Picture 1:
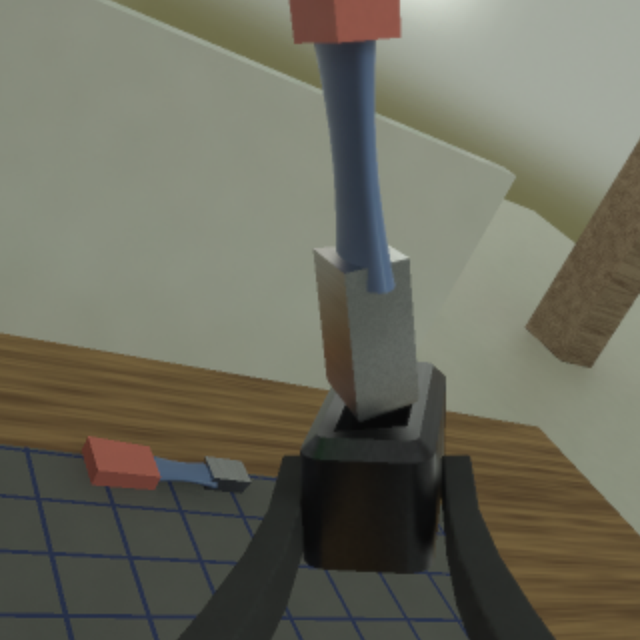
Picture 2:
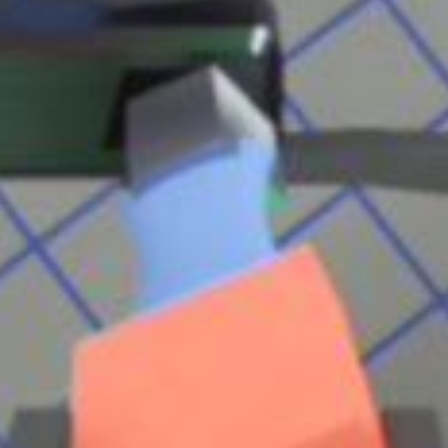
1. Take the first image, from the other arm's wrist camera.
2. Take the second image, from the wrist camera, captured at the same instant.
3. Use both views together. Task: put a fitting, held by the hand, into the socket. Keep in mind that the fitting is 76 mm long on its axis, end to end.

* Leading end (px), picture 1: (374, 395)
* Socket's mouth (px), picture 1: (376, 411)
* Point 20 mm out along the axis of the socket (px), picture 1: (376, 271)
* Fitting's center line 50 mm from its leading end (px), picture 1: (341, 12)
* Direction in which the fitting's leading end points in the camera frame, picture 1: [0.07, 0.94, 0.32]
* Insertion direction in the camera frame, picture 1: [0.00, 0.96, 0.28]
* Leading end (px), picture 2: (187, 117)
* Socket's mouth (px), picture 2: (172, 108)
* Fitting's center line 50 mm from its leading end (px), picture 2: (211, 345)
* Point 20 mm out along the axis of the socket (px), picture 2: (168, 171)
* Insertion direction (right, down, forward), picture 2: [-0.03, -0.36, 0.93]
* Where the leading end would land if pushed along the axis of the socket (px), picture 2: (187, 108)
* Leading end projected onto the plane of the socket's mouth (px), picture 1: (374, 415)
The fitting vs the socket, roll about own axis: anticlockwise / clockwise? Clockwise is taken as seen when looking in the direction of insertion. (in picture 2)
Anticlockwise
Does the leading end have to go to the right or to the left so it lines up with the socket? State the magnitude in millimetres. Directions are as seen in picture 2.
Left, 1.7 mm
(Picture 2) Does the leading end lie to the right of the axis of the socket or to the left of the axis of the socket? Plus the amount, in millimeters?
Right, 1.7 mm
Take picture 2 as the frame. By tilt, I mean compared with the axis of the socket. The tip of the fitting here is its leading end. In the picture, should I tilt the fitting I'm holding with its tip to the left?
No
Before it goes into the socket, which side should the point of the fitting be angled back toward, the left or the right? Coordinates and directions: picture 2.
It should be angled back toward the right.
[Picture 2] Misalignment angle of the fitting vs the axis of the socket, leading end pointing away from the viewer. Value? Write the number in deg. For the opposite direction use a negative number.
-4
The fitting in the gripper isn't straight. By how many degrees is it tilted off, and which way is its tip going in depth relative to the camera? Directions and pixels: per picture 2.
4°, tip toward the camera
